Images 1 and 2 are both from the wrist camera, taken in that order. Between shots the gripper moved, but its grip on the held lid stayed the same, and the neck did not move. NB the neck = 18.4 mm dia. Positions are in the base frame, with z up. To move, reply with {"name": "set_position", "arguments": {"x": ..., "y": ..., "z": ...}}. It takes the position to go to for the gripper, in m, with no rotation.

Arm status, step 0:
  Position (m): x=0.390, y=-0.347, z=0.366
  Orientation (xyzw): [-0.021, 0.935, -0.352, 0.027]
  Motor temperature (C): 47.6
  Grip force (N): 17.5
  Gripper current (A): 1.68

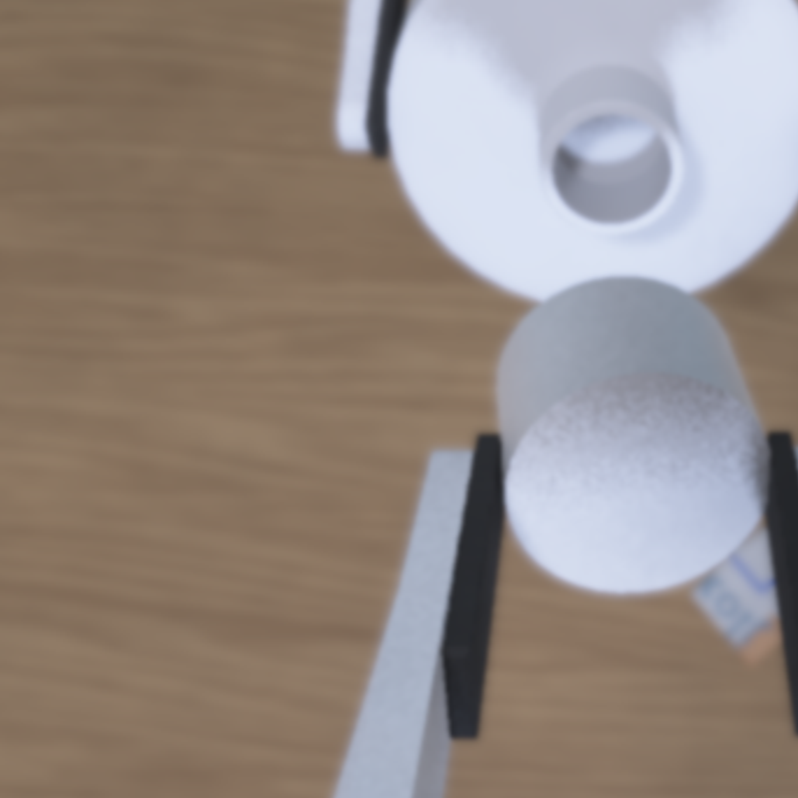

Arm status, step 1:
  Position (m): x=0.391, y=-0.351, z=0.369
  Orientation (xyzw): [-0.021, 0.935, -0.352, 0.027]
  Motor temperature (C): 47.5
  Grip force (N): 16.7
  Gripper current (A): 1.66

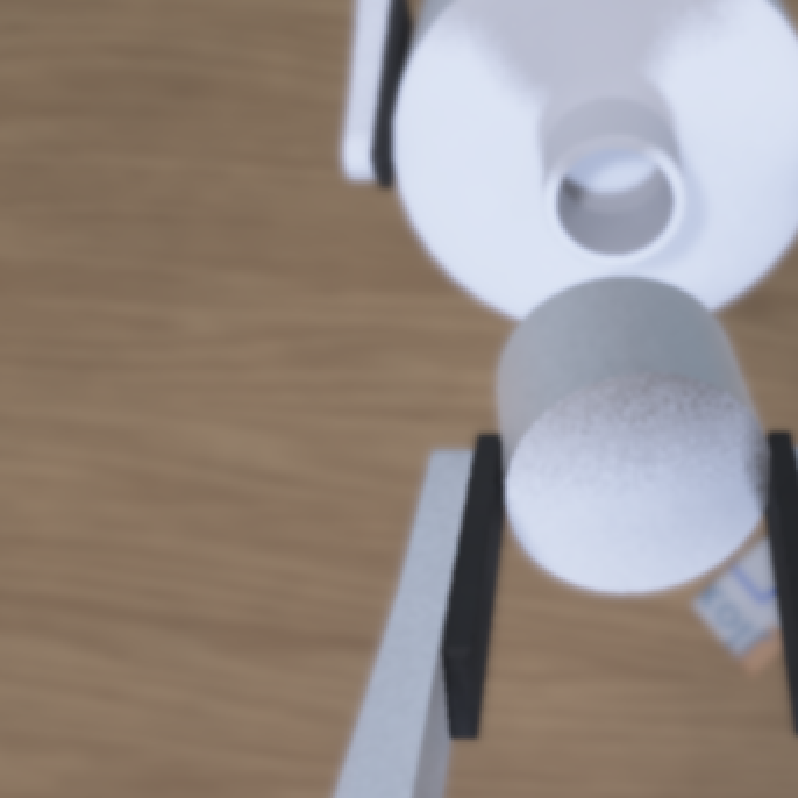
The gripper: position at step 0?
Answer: x=0.390, y=-0.347, z=0.366
